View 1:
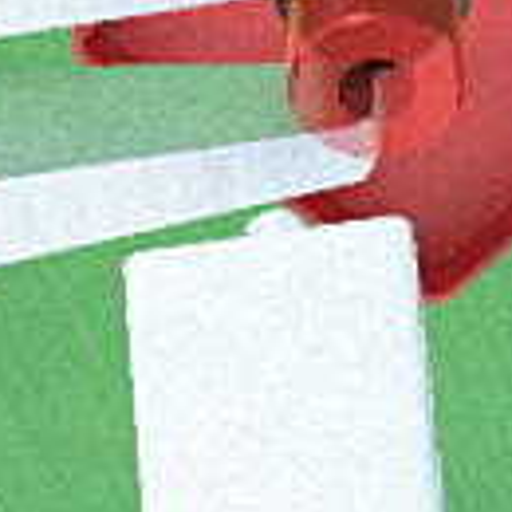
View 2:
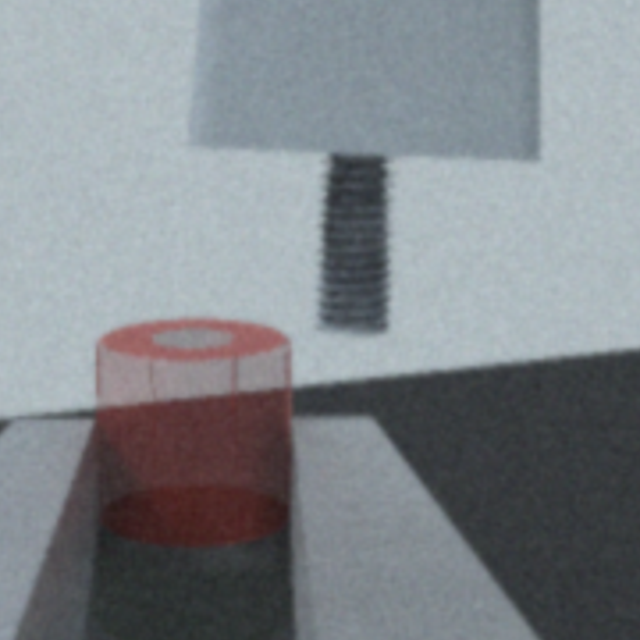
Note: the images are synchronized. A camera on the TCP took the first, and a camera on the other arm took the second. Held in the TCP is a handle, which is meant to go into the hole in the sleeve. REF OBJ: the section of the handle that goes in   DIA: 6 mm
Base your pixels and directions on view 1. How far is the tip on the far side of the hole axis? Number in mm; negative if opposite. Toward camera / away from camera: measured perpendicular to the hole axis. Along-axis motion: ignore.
14.2
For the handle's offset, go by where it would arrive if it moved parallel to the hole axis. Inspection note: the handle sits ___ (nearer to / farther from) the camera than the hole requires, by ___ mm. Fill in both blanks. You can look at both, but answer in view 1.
Farther from, 14.2 mm
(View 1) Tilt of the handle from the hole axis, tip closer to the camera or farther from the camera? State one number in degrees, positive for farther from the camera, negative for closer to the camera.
-1.9
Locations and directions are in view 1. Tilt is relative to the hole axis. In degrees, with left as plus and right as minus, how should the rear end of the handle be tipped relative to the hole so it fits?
+4.5°
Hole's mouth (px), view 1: [376, 90]
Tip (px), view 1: [276, 232]
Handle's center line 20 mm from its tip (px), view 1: [289, 385]
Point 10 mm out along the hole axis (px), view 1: [378, 157]
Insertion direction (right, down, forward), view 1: [-0.01, -0.65, 0.76]
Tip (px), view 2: [351, 330]
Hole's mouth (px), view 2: [193, 338]
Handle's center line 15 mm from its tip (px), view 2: [359, 134]
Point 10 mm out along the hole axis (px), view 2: [192, 219]
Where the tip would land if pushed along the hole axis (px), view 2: [351, 371]
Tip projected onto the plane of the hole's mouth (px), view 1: [276, 211]
